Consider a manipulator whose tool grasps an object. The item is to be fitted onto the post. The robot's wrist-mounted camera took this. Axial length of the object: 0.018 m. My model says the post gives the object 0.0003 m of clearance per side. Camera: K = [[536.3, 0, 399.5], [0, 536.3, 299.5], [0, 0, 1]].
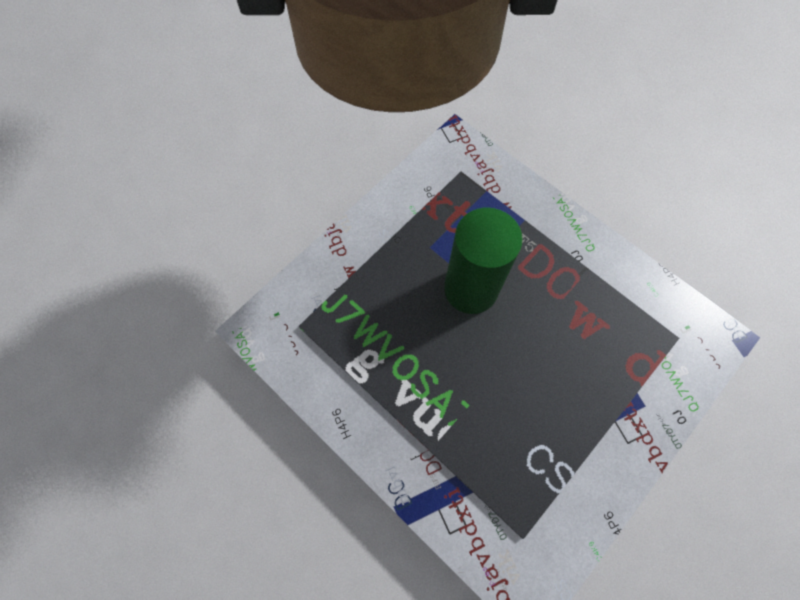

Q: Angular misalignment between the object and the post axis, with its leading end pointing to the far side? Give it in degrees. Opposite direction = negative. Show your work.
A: If it were straight, the object would be seen about 47° from end-on
It's seen about 50° from end-on
Its top leans 50 - 47 = 3° to the far side, so its leading end points to the near side
So: -3

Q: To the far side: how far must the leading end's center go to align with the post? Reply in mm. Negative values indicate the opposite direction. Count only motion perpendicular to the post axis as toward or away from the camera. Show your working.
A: Leading end at [397, 34], post at [488, 236]
Gap along the axis ≈ 32.8 mm
Pushed straight on, it lands at [397, 143]
Its miss has a component of 81.2 px to the far side
Scale that way ≈ 3.62 px/mm
Offset = 81.2 / 3.62 = 22.4 mm
So: -22.4
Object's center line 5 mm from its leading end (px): [397, 10]
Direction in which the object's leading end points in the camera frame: [0.00, 0.40, 0.92]
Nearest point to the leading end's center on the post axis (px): [518, 148]
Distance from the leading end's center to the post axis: 33.1 mm
